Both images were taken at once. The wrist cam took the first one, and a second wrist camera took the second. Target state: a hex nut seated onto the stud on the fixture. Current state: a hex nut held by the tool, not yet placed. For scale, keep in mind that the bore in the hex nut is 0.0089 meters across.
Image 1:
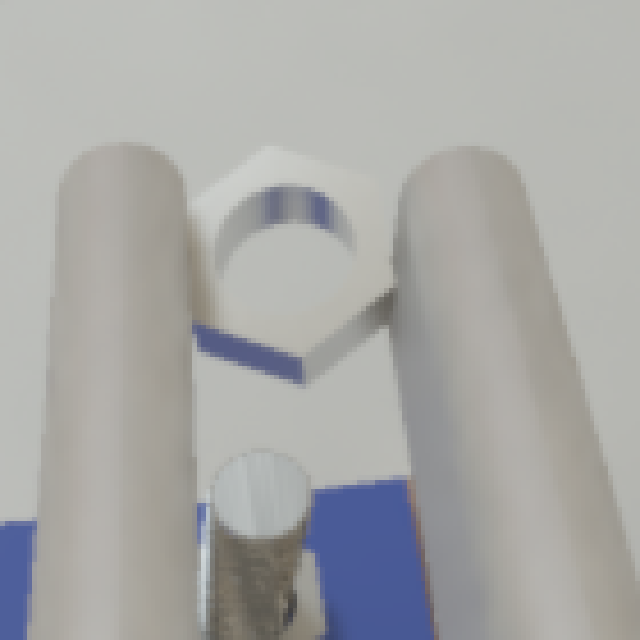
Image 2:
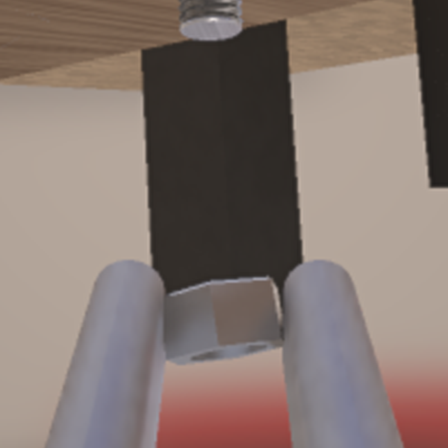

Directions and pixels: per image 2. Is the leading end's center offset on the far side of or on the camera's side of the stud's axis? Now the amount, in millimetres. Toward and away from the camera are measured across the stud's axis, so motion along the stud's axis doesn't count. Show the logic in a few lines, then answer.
Image 2: leading end at [219, 291], stud at [211, 30]
Image 1: leading end at [290, 284], stud at [261, 494]
Let g be the gap along the axis, d the offset away from image 2's camera, and s the offset to the right in image 2
s ≈ -0.2 mm
In image 2 it looks 30.1 mm out along the axis: 0.94 g + 0.33 d = 30.1
In image 1 it looks 14.1 mm out along the axis: 0.38 g + 0.92 d - 0.12 s = 14.1
Solving: g = 31.2 mm, d = 2.4 mm
Final answer: Far side, 2.4 mm
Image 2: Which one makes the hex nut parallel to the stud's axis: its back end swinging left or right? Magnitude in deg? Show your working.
Leading end at [219, 291]
10 mm back along its center line: [233, 382]
If it were straight, that would be at [222, 383]
The difference has a component of 10.2 px right
At about 8.99 px/mm, that's 10.2 / 8.99 = 1.1 mm
Its back end leans asin(1.1 / 10) = 6° that way, so its leading end points left
Final answer: Left, 6°
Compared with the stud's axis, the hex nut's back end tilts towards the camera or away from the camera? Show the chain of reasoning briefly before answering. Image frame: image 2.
If it were straight, the hex nut would be seen about 88° from end-on
It's seen about 80° from end-on
Its back end leans 88 - 80 = 8° towards the camera, so its leading end points away from the camera
Final answer: Towards
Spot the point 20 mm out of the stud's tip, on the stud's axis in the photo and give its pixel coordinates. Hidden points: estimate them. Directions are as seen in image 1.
[277, 387]
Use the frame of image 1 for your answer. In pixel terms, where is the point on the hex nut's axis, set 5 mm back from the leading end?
[285, 259]
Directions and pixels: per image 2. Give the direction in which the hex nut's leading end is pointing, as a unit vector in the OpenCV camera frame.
[-0.15, -0.90, 0.41]
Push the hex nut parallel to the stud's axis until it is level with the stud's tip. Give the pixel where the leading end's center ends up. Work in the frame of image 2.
[210, 37]
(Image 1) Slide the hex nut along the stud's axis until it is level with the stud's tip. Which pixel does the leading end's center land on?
[263, 464]
